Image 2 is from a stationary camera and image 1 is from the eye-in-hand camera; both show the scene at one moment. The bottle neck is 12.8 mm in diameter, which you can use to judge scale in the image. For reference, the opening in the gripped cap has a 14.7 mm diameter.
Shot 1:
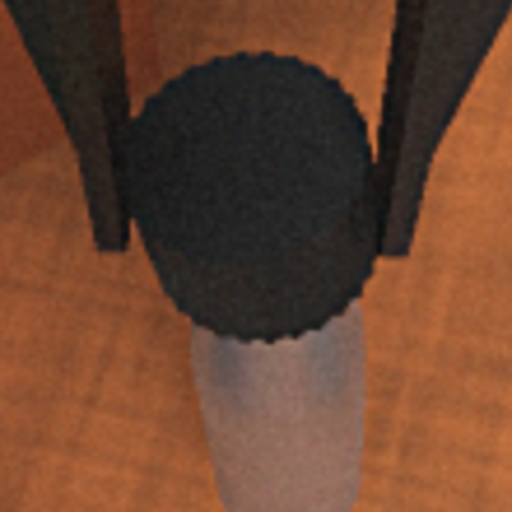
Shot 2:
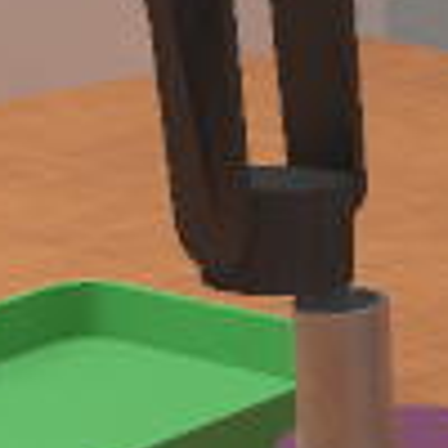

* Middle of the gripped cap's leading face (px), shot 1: (266,239)
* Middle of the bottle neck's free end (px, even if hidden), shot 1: (263,145)
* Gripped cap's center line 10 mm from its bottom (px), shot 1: (249,178)
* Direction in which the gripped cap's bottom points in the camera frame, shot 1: [0.14, 0.49, 0.86]
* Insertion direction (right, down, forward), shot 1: [0.04, 0.49, 0.87]
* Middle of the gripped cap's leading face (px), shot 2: (276,280)
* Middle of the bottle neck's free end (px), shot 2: (340,299)
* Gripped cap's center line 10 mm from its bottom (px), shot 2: (277,205)
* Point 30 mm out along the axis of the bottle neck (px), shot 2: (328,71)
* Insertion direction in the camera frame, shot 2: [0.06, 0.97, 0.25]
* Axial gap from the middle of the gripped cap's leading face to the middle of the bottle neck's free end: 1 mm
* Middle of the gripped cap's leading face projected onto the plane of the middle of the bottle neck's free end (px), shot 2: (276,288)
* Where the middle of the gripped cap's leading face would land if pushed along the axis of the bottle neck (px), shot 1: (267,245)

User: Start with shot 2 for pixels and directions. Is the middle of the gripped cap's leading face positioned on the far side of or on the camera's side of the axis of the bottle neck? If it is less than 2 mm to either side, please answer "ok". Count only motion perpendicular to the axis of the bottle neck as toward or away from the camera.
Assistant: Far side

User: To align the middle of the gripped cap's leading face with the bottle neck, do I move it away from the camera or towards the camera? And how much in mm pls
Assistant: 6 mm towards

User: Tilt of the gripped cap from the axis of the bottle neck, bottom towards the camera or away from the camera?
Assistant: Towards

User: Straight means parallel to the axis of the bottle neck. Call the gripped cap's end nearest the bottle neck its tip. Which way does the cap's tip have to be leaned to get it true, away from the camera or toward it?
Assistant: Away

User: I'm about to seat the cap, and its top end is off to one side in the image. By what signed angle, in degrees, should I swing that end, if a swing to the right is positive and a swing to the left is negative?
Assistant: -3.7°

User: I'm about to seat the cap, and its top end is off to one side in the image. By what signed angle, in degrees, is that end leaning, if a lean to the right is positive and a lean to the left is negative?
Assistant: 3.7°

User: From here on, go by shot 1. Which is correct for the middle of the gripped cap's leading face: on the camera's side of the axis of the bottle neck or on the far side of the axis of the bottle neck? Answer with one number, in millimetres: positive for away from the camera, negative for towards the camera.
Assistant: -10

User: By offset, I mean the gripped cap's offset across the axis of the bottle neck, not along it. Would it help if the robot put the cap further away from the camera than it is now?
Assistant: Yes

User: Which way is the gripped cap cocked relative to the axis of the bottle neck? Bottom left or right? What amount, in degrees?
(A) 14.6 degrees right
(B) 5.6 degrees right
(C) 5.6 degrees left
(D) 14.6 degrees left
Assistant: B

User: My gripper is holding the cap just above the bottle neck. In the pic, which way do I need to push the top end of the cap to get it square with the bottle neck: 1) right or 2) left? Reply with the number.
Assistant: 1
